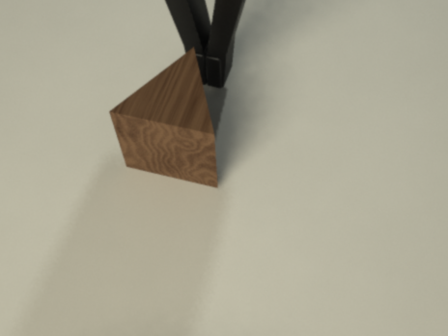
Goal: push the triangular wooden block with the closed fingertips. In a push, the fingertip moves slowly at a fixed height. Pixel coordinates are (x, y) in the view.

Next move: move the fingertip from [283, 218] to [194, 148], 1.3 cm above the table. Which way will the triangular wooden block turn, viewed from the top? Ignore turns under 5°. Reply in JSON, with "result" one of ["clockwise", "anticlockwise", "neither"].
{"result": "clockwise"}
